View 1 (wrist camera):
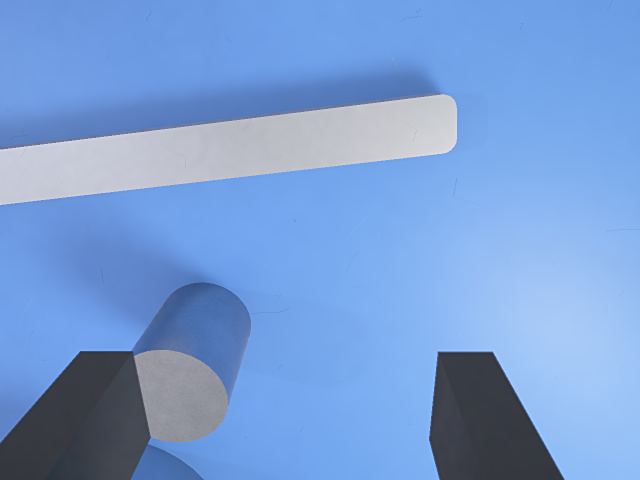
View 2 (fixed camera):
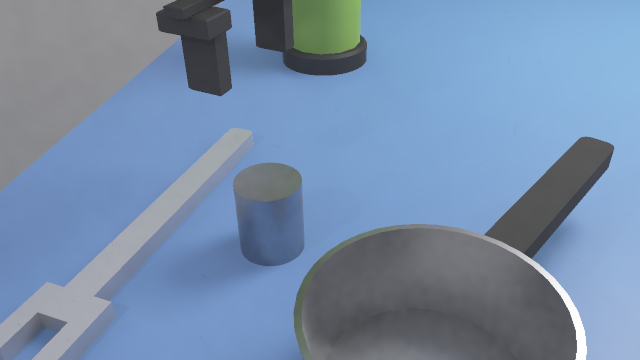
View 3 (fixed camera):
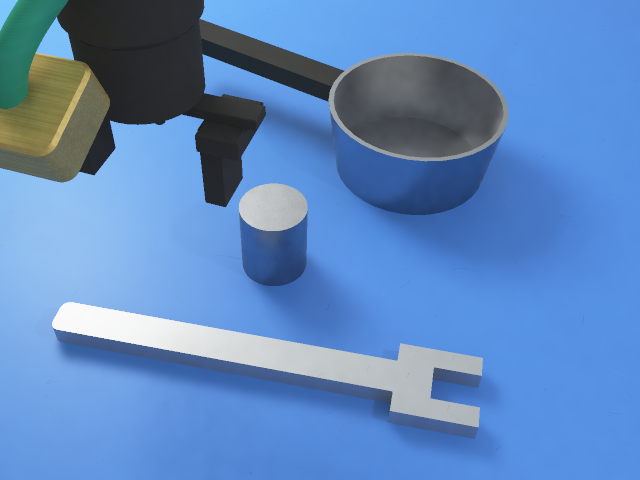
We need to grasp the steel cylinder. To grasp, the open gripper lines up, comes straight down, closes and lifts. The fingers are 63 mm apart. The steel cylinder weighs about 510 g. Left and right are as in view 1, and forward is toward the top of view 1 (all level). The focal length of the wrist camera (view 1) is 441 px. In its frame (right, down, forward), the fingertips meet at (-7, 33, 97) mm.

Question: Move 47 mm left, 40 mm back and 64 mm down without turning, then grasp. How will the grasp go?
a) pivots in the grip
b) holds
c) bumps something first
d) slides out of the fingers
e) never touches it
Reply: b

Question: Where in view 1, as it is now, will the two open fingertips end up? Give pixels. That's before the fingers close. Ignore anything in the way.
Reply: (104, 358) and (264, 359)

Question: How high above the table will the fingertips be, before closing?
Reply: 31 mm

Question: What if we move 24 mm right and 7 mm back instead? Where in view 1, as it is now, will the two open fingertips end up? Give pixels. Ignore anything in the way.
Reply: (256, 417) and (538, 419)
